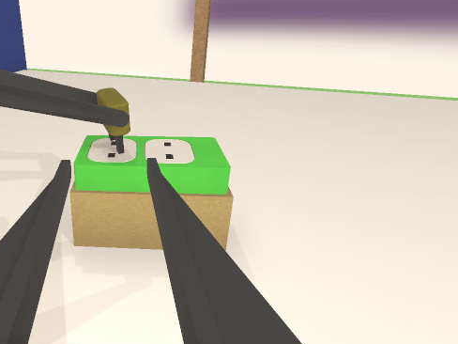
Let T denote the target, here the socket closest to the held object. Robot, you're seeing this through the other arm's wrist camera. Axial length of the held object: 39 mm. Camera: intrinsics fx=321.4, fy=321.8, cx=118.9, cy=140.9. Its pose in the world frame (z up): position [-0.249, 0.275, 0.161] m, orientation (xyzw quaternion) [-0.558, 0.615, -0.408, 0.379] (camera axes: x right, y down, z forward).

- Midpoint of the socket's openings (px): (112, 149)
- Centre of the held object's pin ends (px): (116, 145)
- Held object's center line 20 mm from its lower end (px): (113, 120)
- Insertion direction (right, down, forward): [0.01, 0.92, 0.38]
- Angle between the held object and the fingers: 67.4°
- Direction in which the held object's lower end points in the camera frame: [0.08, 0.88, 0.47]
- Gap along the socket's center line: 1 mm
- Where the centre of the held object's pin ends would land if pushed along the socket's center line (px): (116, 146)
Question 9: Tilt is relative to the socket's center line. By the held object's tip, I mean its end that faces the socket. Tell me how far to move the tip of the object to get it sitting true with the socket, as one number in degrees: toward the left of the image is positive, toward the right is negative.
4.2°
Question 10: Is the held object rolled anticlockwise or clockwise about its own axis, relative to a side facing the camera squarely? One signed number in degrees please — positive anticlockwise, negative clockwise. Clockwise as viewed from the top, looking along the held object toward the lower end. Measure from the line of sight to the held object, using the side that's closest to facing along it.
13.4
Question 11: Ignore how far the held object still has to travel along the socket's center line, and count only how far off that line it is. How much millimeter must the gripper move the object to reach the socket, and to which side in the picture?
2 mm to the left
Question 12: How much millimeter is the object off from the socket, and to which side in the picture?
2 mm to the right
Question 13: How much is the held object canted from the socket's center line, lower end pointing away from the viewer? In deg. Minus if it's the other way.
5.5
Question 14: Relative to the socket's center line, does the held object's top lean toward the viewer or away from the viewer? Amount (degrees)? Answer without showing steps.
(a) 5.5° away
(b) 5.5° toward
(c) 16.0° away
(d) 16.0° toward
b
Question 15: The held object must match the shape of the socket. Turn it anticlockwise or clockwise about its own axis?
Clockwise
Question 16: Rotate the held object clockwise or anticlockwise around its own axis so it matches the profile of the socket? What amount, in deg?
Clockwise, 20.6°
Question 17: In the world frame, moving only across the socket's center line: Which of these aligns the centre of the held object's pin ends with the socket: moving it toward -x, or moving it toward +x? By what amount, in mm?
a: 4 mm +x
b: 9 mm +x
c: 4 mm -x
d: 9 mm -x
c
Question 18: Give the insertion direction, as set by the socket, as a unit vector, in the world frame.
[0.00, 0.00, -1.00]
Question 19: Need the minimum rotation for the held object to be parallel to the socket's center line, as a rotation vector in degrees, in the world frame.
[5, 5, 0]
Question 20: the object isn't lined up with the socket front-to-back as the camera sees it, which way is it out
back, away from the camera
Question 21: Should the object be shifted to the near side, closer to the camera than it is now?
Yes
